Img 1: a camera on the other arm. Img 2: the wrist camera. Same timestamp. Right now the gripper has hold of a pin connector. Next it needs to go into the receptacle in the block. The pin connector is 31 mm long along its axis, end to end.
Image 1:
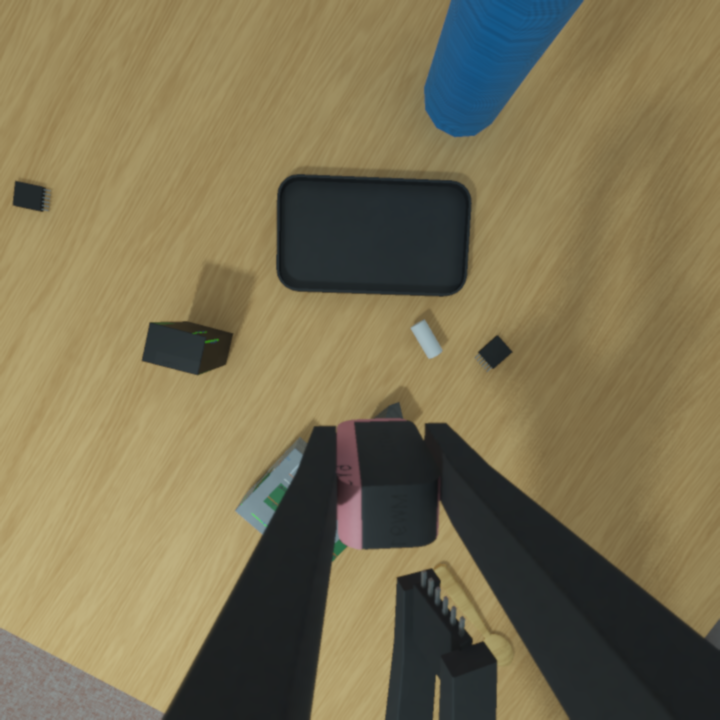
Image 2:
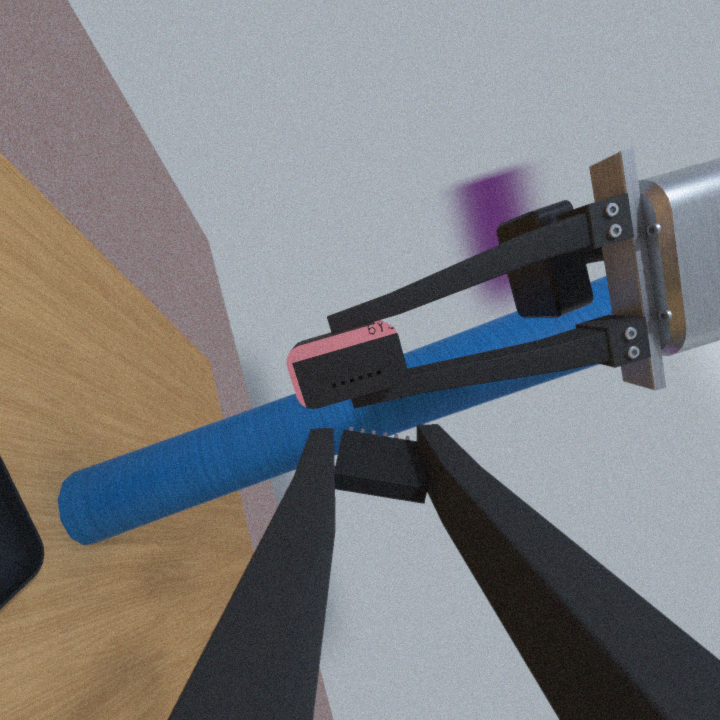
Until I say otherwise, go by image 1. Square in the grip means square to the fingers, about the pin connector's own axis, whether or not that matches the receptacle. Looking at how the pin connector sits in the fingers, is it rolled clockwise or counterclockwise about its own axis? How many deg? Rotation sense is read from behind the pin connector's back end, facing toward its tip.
clockwise, 9°
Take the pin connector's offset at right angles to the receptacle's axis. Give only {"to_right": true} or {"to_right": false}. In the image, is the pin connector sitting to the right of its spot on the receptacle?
{"to_right": true}
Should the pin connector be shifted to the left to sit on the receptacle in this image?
Yes
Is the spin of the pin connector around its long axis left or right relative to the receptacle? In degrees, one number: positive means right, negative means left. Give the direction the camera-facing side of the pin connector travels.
24
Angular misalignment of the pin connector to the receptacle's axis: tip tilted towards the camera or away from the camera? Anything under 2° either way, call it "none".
towards
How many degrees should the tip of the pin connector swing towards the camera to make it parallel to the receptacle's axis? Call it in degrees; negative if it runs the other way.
-8
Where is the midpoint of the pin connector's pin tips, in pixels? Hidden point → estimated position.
[442, 593]
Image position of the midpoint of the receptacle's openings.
[402, 500]
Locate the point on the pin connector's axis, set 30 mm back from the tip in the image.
[438, 663]
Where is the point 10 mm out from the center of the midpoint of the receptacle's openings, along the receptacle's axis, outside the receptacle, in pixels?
[402, 532]
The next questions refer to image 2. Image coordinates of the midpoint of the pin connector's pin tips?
[379, 433]
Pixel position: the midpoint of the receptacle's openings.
[356, 379]
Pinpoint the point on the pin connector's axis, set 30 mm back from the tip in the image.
[379, 486]
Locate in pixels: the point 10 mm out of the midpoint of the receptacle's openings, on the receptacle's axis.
[358, 385]
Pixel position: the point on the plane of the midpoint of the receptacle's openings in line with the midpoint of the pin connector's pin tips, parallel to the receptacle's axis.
[370, 406]
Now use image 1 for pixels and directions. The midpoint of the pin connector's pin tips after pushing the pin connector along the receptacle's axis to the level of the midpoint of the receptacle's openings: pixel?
[445, 503]
